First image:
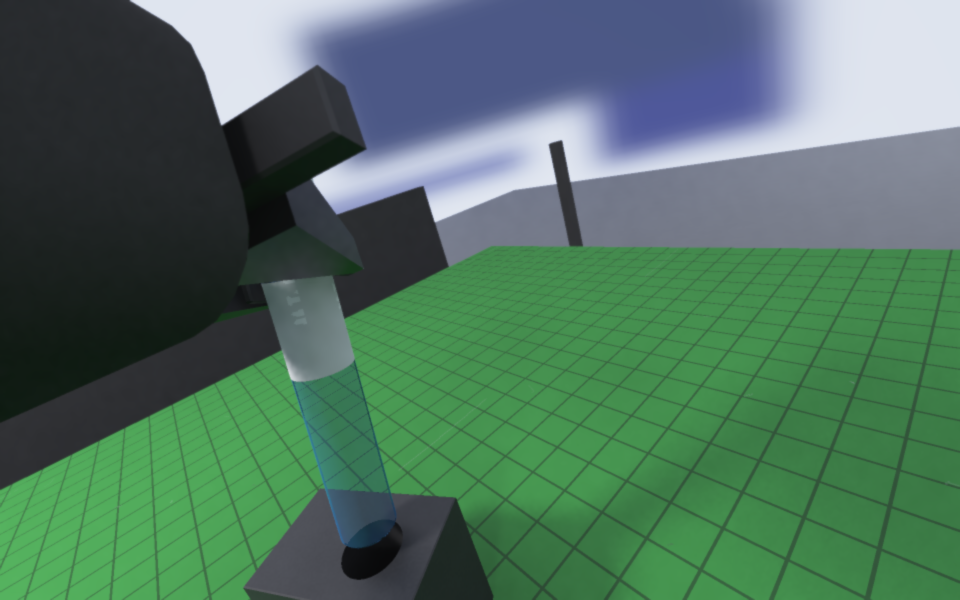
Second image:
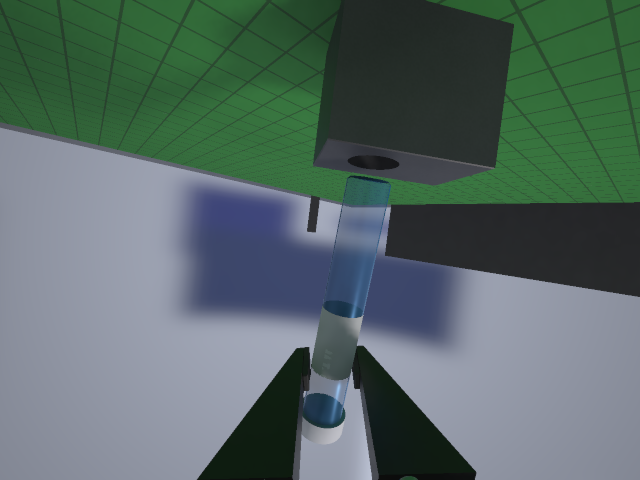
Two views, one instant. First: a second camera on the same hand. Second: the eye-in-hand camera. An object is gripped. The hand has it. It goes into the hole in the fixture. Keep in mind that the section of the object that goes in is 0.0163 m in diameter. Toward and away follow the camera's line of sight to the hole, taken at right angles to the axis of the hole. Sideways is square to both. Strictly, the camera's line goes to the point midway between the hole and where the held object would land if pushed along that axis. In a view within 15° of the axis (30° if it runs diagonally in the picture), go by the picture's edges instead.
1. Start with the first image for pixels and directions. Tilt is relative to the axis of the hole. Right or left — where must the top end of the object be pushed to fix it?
It must be pushed to the left.

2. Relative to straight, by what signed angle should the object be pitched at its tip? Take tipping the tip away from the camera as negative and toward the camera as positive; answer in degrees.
-3°

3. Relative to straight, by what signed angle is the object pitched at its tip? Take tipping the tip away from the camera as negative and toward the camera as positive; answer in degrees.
+3°

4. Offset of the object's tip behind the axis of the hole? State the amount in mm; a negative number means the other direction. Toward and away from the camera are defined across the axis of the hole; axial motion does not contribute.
1.4

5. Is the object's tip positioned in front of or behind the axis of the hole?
behind
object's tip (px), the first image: [369, 526]
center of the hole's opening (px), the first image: [372, 547]
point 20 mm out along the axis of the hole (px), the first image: [347, 496]
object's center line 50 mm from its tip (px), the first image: [324, 369]
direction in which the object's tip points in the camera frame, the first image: [0.19, 0.96, 0.21]
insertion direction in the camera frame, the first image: [0.27, 0.91, 0.32]
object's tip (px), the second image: [369, 179]
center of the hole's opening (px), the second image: [373, 163]
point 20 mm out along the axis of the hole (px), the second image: [366, 218]
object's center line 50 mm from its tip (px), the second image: [343, 306]
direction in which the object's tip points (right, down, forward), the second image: [0.18, -0.97, -0.14]
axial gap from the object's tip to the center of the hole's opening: 5.5 mm
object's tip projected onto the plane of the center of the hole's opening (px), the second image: [371, 164]
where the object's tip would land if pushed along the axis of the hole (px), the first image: [376, 540]

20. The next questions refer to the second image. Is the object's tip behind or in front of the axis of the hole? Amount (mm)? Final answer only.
behind, 2.2 mm

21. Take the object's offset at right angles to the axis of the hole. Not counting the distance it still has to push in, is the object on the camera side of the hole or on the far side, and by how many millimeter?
On the far side, 2.2 mm.
